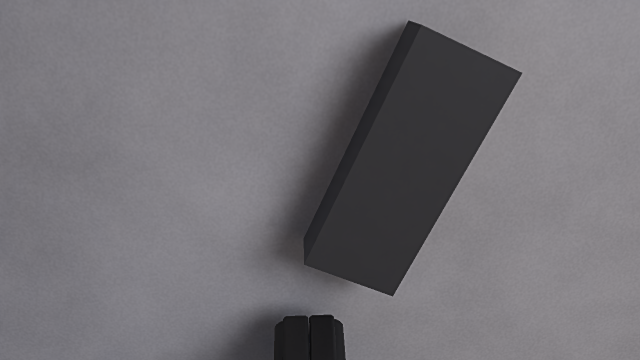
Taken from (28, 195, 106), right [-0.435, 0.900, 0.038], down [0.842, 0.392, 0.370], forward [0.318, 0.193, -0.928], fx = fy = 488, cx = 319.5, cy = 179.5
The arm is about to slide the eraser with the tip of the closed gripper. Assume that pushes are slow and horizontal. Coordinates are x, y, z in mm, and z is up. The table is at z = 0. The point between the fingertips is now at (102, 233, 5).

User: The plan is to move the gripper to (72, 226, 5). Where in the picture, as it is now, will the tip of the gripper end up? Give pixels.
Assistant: (338, 226)

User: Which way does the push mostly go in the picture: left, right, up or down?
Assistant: up

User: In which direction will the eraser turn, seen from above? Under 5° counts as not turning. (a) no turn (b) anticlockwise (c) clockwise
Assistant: c
